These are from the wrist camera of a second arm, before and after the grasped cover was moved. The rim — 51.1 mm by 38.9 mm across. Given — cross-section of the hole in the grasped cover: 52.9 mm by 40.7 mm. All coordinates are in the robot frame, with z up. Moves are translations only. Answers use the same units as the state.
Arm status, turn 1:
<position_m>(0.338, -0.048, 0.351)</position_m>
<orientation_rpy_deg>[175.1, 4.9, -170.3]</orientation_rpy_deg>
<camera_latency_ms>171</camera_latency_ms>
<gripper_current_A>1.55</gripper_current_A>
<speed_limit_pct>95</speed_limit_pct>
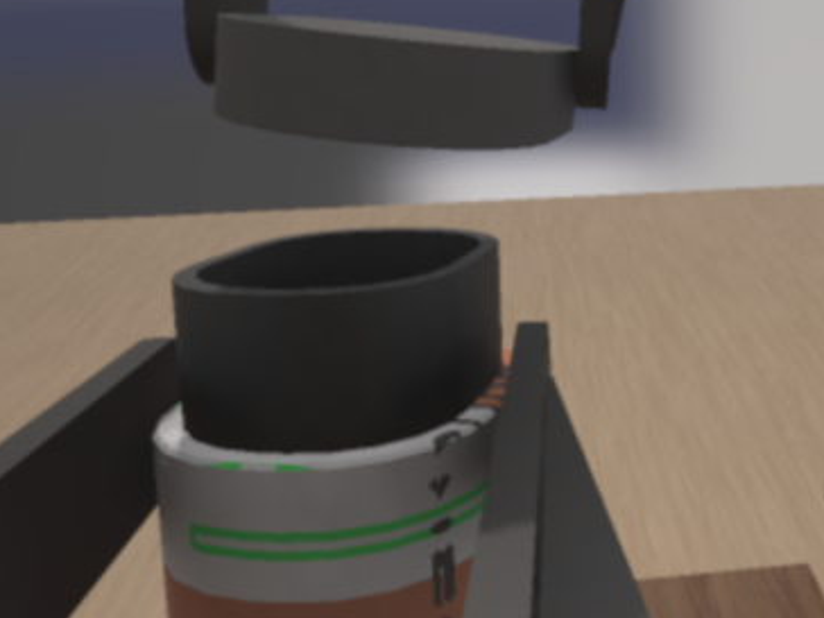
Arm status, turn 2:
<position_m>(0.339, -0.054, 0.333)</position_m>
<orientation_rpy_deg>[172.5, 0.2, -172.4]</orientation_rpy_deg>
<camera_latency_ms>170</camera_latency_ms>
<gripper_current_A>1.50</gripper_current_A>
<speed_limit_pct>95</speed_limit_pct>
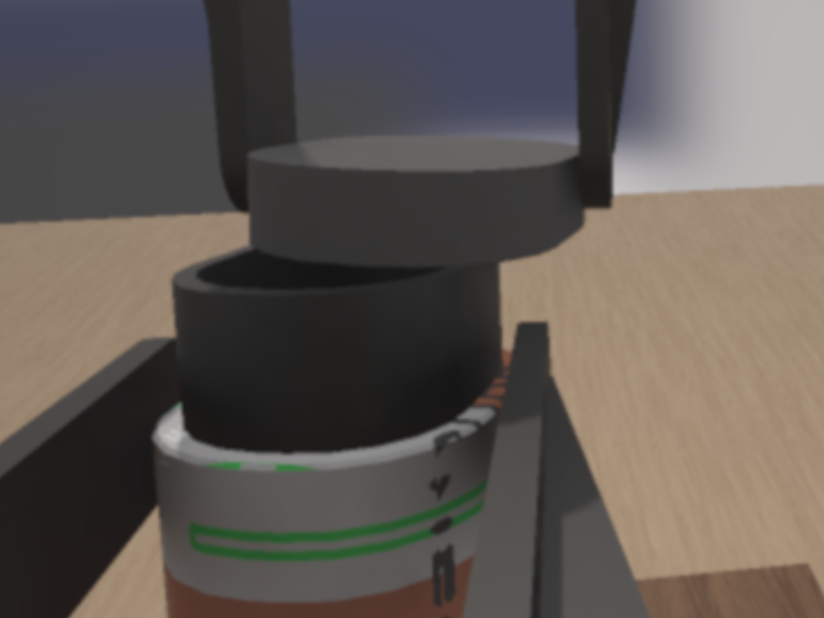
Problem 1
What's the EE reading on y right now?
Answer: -0.054 m
